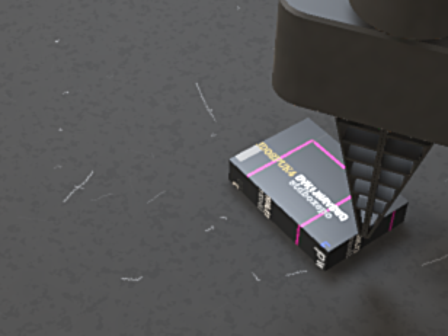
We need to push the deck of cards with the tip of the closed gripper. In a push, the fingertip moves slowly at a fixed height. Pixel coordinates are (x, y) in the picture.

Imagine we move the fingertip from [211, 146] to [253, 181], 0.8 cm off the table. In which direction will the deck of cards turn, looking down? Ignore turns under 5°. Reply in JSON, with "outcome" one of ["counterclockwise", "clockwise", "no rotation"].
{"outcome": "counterclockwise"}
